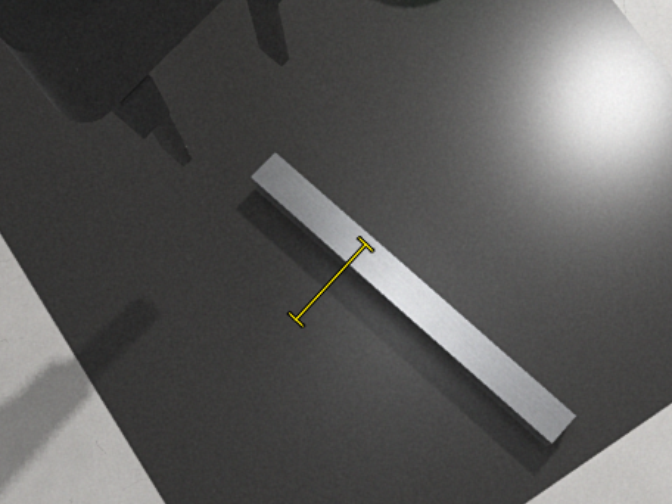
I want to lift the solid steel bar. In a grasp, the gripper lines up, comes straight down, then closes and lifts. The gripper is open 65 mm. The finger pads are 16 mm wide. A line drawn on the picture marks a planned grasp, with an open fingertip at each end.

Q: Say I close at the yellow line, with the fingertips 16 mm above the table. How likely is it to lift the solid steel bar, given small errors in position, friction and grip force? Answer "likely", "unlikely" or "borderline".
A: unlikely
